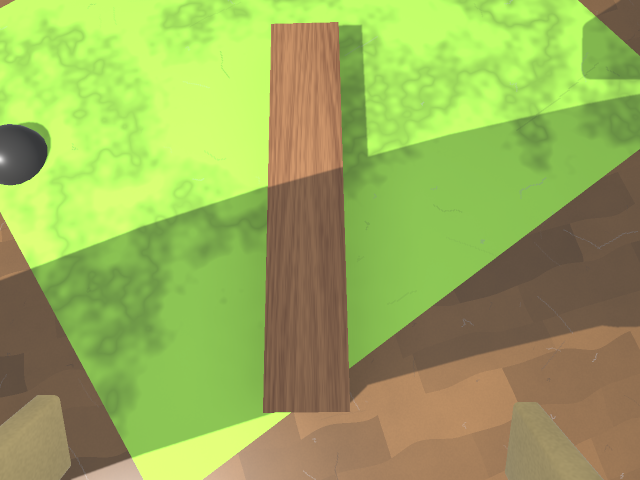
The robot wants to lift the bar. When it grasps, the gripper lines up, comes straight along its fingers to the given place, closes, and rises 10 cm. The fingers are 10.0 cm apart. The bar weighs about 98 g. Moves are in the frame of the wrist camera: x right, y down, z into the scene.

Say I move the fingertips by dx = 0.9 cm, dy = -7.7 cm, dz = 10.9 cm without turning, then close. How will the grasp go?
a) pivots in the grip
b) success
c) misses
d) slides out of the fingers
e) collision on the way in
b
